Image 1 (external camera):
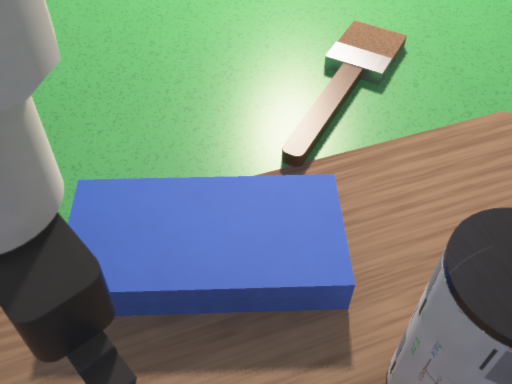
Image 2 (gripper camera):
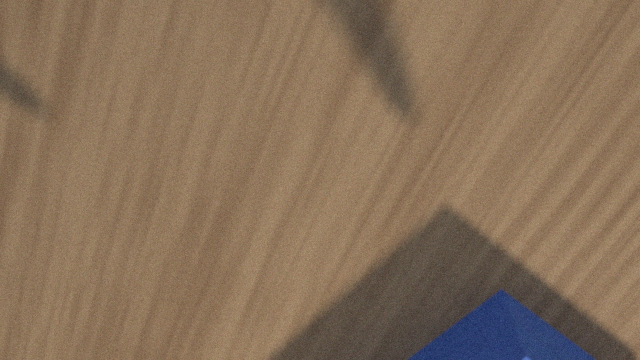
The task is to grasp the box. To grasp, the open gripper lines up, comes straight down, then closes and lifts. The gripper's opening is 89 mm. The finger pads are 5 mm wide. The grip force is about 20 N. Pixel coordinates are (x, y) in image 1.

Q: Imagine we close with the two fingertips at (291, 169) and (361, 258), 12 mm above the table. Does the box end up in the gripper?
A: No.

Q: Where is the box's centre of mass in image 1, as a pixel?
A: (207, 241)
